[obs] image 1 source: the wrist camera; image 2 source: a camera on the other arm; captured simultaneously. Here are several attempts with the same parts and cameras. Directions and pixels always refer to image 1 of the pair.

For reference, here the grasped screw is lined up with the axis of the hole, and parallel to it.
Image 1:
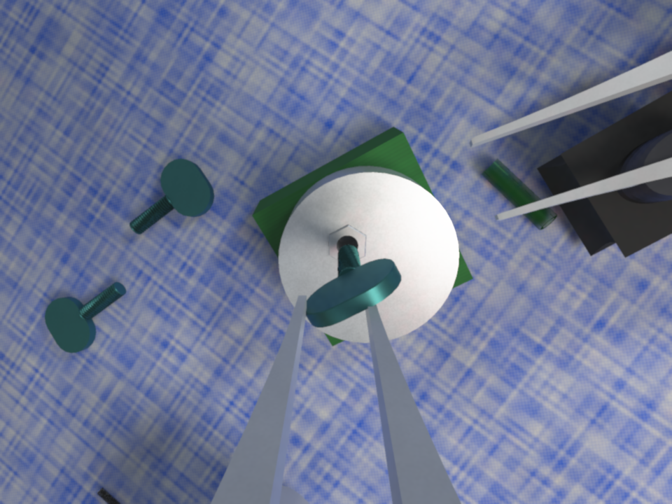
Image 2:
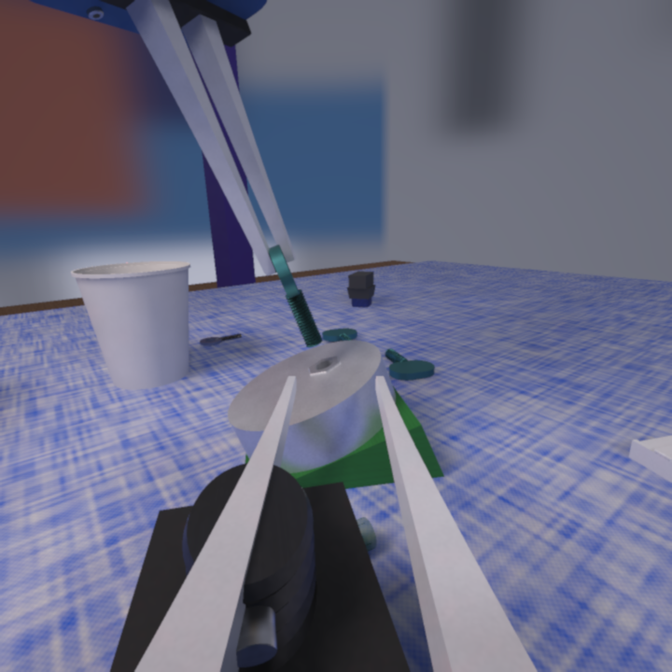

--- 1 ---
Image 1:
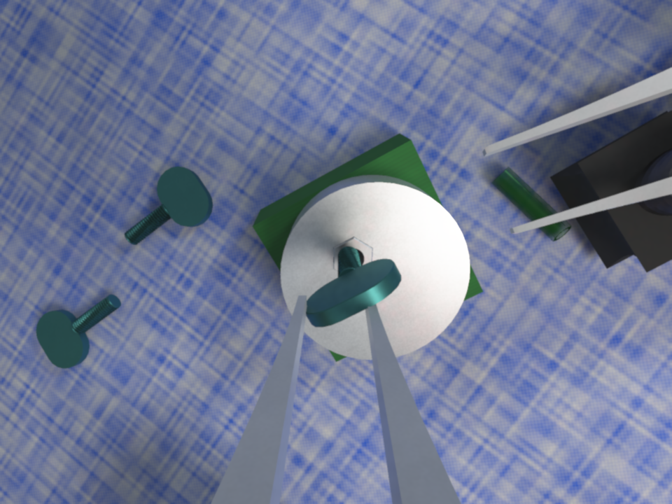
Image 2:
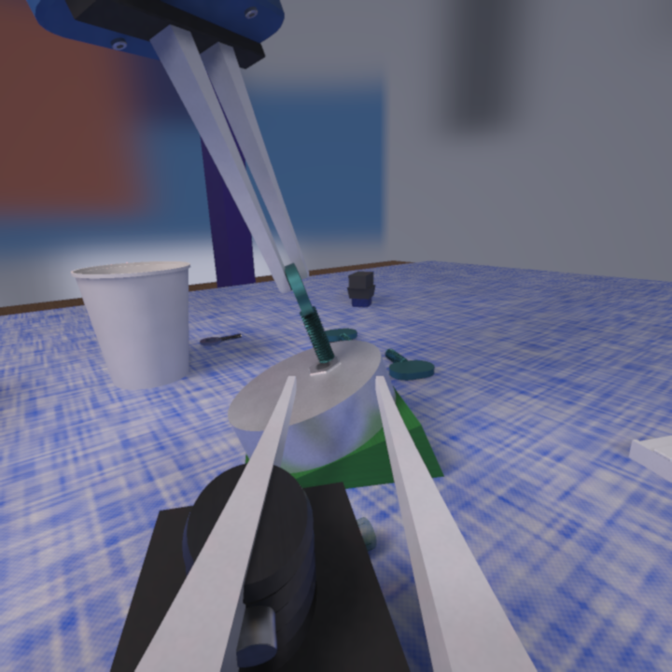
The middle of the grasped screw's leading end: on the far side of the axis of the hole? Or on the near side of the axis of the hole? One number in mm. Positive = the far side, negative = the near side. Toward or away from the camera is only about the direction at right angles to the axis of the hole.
-2

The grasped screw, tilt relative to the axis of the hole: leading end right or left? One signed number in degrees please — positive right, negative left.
0

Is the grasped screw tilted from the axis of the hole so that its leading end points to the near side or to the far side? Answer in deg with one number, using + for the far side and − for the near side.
1

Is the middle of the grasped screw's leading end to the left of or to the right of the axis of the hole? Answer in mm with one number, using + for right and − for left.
-2
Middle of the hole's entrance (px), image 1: (353, 259)
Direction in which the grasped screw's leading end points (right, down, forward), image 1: [0.00, -0.29, 0.96]

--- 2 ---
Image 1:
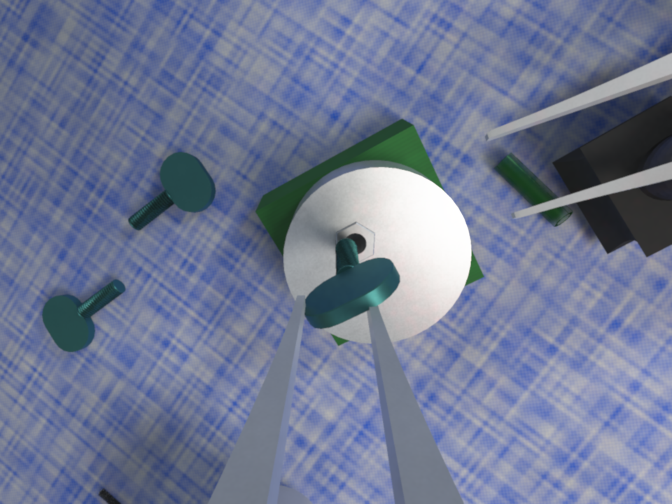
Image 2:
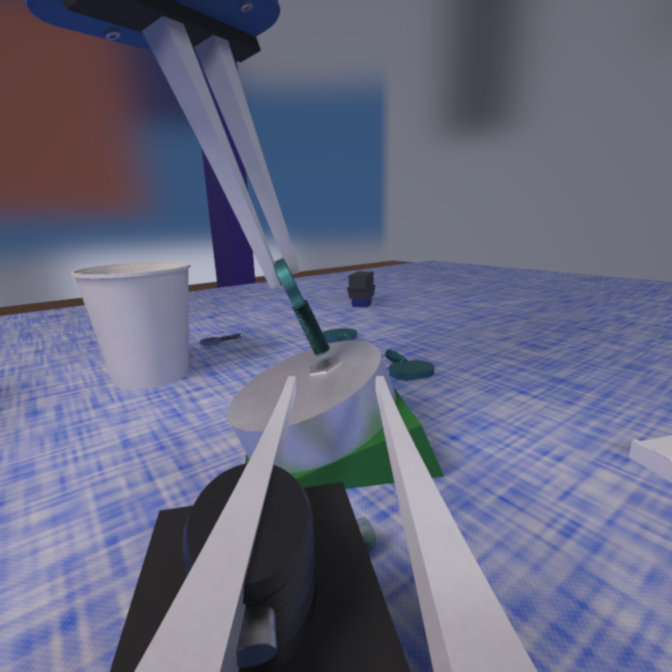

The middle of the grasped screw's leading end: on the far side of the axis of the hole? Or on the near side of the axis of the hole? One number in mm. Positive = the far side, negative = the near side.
0

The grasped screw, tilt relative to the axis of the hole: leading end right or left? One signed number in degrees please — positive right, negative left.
0

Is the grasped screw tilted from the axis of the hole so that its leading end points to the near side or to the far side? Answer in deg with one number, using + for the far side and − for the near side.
-3

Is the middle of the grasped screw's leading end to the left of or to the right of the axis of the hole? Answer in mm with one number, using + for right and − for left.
-4
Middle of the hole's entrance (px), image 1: (355, 244)
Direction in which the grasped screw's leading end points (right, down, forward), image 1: [-0.01, -0.38, 0.93]

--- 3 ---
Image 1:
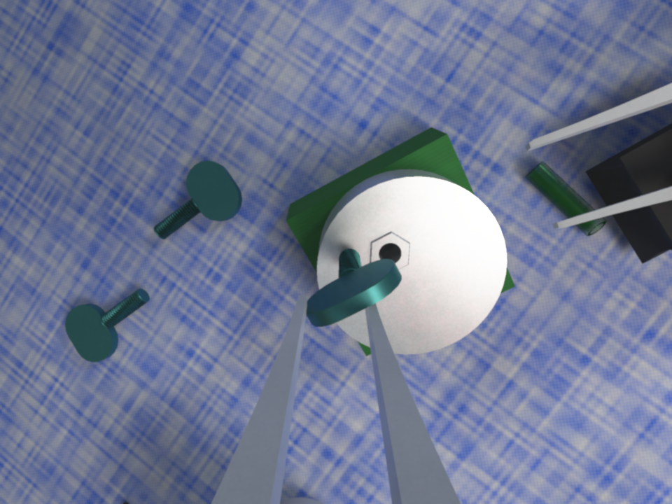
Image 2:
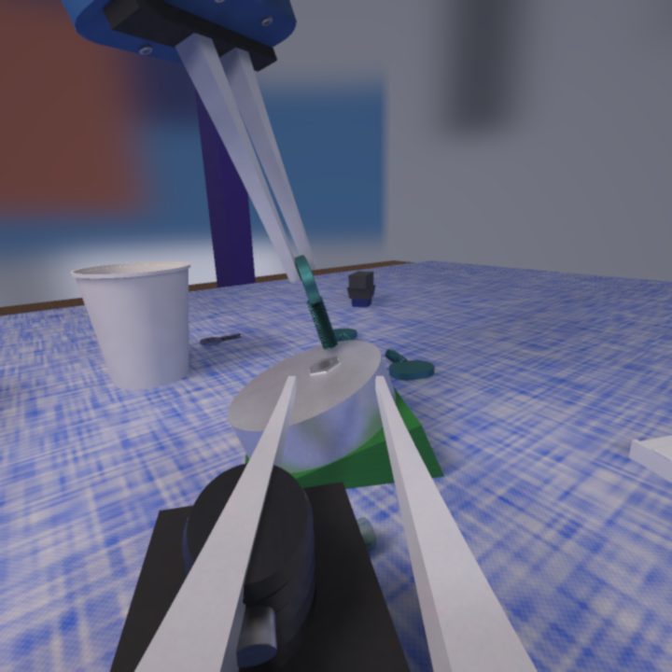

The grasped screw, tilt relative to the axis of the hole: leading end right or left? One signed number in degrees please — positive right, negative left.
0

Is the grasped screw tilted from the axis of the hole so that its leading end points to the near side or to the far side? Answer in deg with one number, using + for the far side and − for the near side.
3

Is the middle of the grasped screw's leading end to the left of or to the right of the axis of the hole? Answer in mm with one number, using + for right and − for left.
-15
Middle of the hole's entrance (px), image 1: (390, 253)
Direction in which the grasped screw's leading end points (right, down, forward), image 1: [0.01, -0.27, 0.96]

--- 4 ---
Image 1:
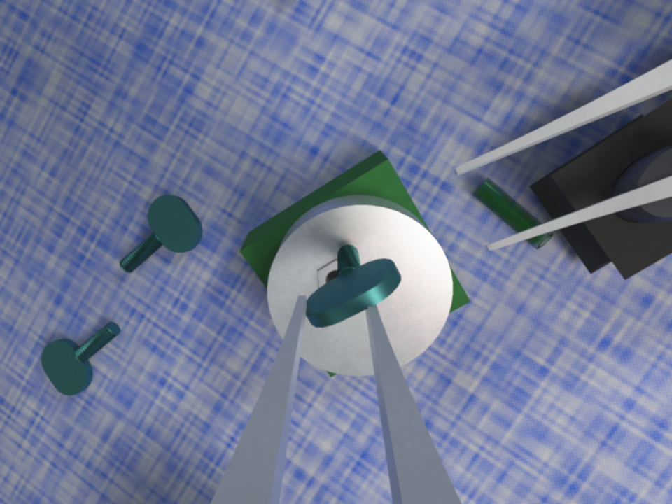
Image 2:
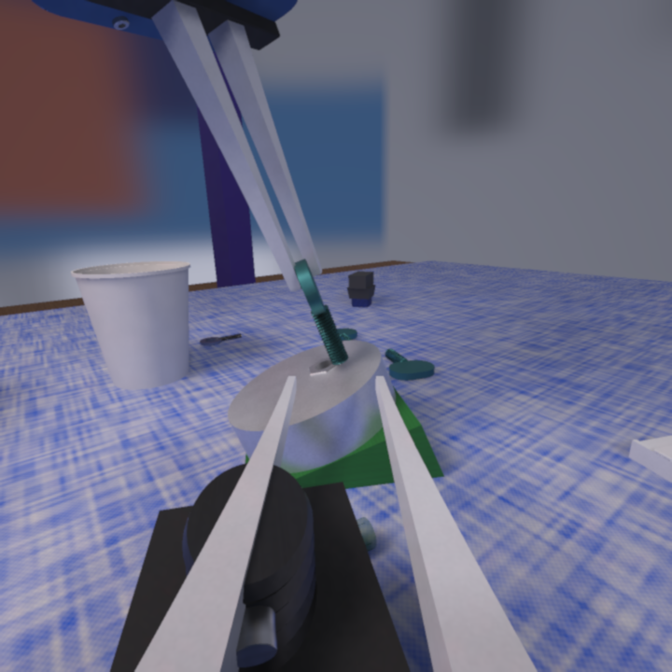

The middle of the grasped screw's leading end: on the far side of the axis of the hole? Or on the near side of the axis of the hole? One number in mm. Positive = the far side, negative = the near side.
-11

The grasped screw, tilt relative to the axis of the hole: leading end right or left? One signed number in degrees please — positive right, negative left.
0

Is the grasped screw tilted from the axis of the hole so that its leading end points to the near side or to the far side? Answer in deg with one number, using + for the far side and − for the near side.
0

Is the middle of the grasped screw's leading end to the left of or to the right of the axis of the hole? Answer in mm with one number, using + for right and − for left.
5
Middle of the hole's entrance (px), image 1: (336, 280)
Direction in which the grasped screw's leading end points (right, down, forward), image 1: [0.00, -0.31, 0.95]

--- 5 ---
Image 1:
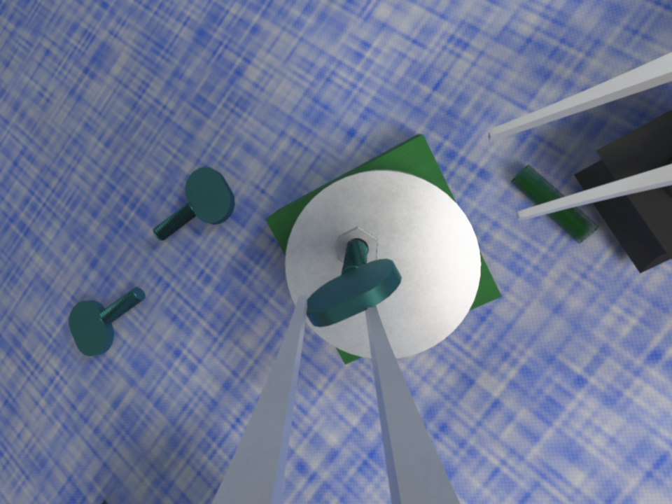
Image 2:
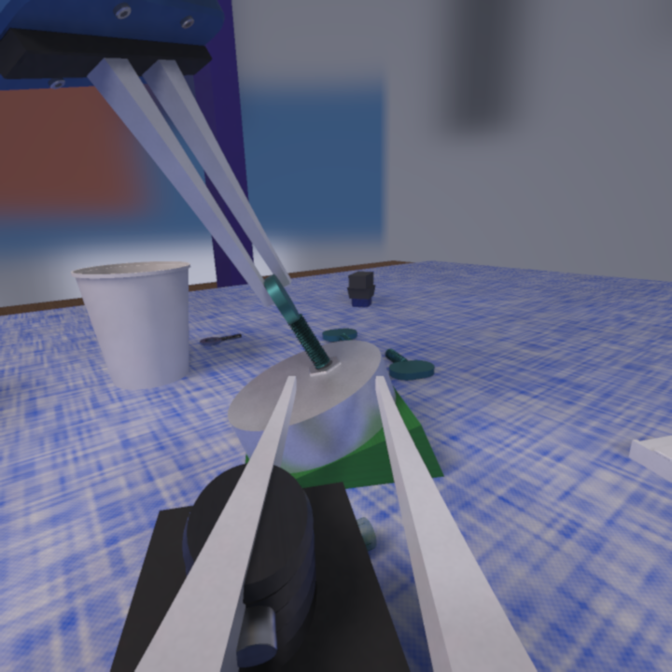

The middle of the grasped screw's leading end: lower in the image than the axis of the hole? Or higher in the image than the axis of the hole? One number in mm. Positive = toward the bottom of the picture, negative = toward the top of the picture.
0

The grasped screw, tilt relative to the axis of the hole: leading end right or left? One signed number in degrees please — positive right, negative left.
-2

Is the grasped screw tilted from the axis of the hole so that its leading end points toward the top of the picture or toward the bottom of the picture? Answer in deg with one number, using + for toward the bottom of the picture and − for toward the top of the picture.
-9

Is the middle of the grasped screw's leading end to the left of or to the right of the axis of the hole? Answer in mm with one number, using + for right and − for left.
0
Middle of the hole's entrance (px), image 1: (357, 249)
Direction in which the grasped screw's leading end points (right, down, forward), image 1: [0.09, -0.35, 0.93]
